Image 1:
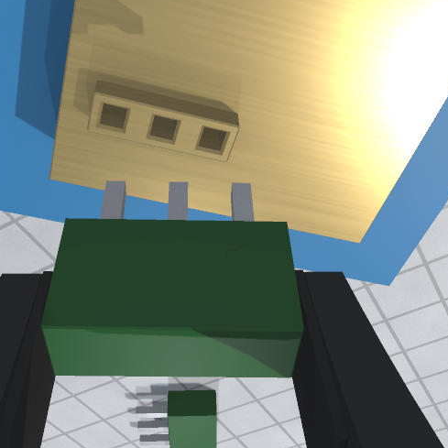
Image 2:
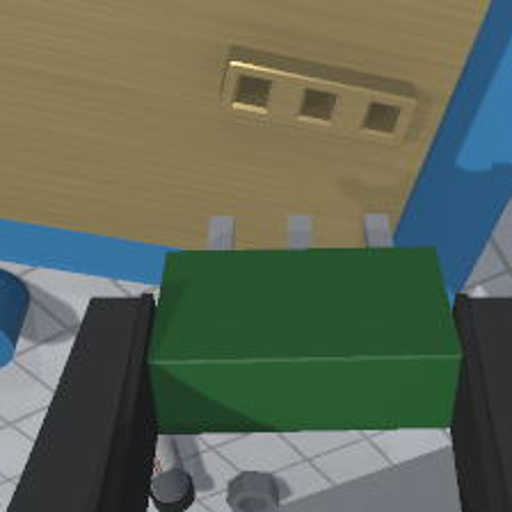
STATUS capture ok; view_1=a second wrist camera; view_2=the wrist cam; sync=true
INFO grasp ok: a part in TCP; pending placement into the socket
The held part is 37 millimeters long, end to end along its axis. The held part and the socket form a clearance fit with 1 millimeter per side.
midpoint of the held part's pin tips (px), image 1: [178, 188]
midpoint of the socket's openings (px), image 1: [163, 129]
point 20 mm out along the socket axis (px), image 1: [160, 179]
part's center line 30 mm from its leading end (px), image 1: [174, 316]
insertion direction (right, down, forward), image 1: [-0.02, -0.62, 0.78]
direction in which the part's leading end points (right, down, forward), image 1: [-0.01, -0.68, 0.73]
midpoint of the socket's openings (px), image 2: [318, 107]
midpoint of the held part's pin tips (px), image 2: [299, 224]
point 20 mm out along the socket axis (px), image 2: [322, 173]
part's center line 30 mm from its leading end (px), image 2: [304, 358]
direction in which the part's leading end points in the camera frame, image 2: [-0.03, -0.60, 0.80]
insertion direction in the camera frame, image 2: [-0.02, -0.67, 0.75]
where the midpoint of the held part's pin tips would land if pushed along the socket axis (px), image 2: [296, 125]
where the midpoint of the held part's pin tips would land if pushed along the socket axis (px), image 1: [180, 115]
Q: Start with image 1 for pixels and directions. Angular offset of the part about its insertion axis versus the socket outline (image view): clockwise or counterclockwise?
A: counterclockwise
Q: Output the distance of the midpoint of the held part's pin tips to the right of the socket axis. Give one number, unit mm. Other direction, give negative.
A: 3.8
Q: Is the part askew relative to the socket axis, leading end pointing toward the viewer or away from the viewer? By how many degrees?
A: toward, 5°
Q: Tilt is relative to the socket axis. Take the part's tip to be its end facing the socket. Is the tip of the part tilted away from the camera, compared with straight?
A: No
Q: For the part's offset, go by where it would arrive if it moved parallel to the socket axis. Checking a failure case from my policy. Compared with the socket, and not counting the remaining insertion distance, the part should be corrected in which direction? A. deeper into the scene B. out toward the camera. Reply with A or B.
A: A
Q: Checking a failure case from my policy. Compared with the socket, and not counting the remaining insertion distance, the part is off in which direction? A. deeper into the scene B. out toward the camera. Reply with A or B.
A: B
